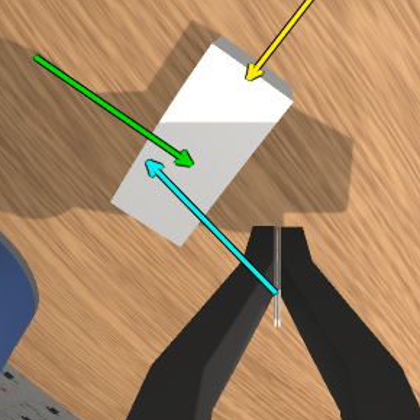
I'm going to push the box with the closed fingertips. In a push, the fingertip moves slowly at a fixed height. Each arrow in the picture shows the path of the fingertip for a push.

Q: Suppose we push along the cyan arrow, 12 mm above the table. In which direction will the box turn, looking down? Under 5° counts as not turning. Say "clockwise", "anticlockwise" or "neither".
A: clockwise
